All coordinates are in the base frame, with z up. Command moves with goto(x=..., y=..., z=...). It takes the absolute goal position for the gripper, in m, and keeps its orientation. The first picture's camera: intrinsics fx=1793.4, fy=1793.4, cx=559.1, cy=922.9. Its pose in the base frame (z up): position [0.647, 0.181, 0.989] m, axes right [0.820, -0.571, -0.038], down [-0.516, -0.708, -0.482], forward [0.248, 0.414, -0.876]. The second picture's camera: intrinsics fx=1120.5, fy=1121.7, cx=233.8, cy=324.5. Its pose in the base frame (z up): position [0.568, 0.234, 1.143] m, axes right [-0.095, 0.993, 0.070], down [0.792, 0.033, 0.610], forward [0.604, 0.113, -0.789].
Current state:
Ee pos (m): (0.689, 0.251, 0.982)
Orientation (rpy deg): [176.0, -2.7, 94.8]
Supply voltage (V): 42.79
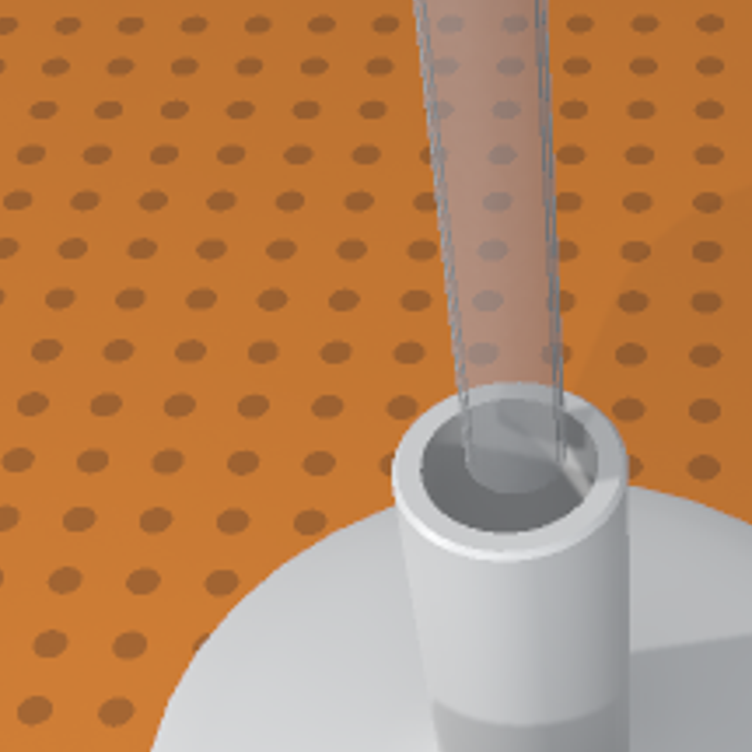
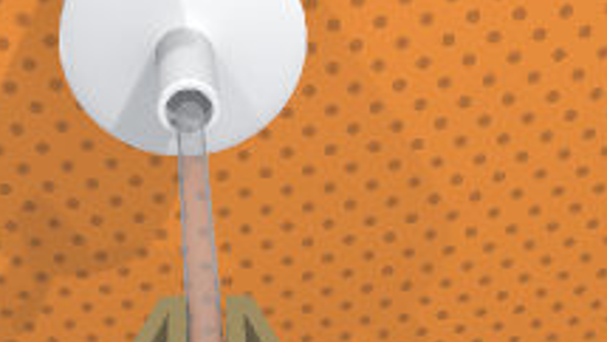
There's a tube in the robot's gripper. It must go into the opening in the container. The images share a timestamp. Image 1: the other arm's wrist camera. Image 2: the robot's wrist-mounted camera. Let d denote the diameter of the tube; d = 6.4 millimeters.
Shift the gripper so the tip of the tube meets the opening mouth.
goto(x=0.688, y=0.251, z=0.982)
